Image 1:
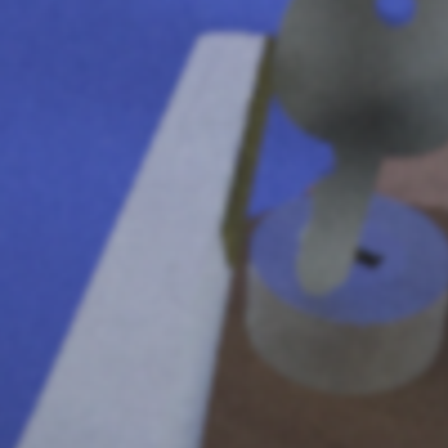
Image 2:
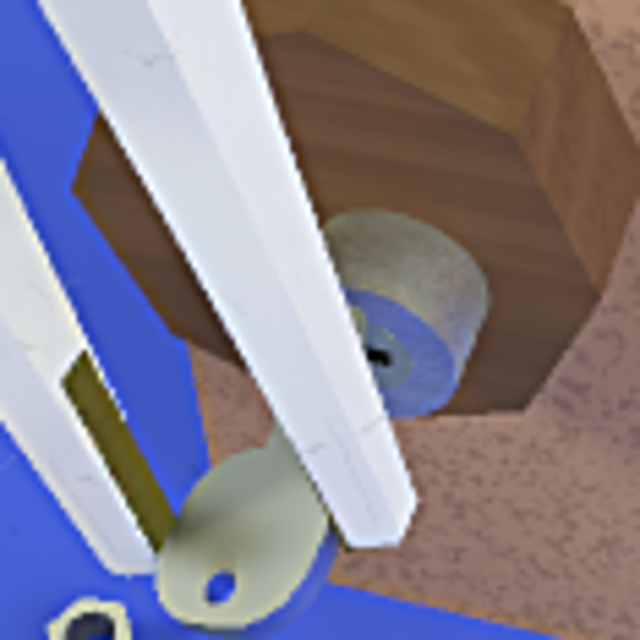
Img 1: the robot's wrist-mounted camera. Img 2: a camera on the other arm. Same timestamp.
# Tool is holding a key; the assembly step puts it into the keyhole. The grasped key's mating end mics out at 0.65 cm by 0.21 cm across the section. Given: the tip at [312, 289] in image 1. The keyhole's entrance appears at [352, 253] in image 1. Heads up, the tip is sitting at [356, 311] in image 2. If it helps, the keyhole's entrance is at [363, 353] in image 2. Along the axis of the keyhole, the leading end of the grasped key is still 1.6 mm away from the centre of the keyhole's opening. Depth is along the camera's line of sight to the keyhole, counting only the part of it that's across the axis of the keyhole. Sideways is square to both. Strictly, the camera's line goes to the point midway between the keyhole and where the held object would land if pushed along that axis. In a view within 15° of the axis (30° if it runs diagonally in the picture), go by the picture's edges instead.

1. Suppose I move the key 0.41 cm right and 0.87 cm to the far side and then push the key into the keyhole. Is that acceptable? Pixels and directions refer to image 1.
Not yet. Swing the key's back end 8 degrees left and 10 degrees to the near side, pivoting on its tip. Roll it 22 degrees clockwise, as seen from its back end. Then make that move, and guide it straight in.
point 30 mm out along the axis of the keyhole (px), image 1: [378, 47]
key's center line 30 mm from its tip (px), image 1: [379, 57]
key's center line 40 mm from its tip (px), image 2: [213, 626]
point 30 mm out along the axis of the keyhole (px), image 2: [270, 555]
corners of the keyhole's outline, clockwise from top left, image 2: [335, 340], [390, 352], [392, 367], [337, 355]
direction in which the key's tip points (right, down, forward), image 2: [0.32, -0.77, 0.55]
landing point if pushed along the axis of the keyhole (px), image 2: [360, 301]
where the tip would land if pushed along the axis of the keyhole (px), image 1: [311, 298]
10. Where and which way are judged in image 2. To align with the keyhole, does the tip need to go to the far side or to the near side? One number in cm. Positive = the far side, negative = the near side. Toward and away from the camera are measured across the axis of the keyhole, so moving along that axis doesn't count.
+0.92
